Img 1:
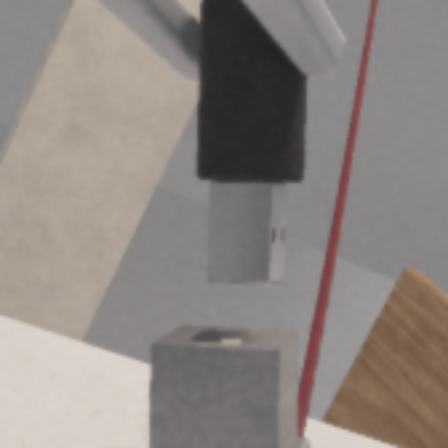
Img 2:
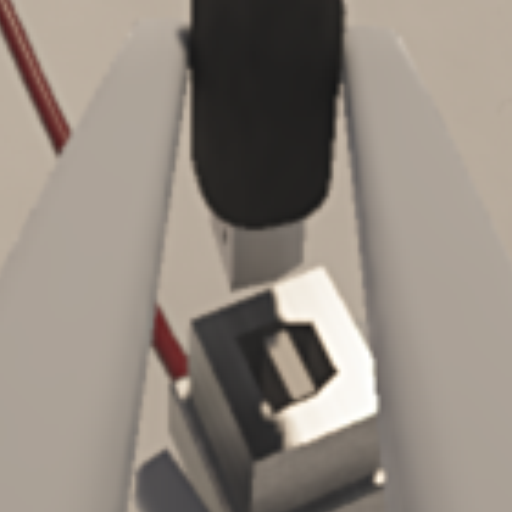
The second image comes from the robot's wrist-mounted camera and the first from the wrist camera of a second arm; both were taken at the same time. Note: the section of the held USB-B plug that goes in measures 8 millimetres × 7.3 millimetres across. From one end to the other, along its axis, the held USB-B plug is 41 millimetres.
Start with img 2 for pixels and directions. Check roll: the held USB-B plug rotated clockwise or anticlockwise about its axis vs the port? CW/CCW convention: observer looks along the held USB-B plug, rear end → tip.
Clockwise

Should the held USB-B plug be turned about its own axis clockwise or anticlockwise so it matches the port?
Anticlockwise

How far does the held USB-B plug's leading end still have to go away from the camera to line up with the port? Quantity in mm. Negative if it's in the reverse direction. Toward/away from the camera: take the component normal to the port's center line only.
-8

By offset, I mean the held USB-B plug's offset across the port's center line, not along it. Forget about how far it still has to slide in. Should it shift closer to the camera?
Yes

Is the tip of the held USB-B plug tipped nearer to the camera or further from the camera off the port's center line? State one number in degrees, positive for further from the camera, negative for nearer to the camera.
-2

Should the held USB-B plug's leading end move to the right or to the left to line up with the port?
Right

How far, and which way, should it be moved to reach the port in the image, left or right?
4 mm right

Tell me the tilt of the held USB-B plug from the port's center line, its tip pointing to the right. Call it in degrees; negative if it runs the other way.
1
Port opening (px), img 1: (228,336)
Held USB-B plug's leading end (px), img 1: (247,281)
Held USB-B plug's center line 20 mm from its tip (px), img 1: (252,114)
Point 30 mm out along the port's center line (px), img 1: (233,69)
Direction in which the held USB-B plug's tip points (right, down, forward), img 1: [-0.03, 1.00, 0.04]
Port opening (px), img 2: (290,360)
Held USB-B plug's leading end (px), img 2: (257,248)
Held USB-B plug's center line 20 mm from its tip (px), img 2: (262,113)
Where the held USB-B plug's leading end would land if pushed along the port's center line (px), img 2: (255,279)
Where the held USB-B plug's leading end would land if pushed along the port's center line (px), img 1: (246,326)

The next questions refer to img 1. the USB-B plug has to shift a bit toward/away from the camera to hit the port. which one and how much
toward, 9 mm

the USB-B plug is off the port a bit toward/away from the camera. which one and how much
away, 9 mm
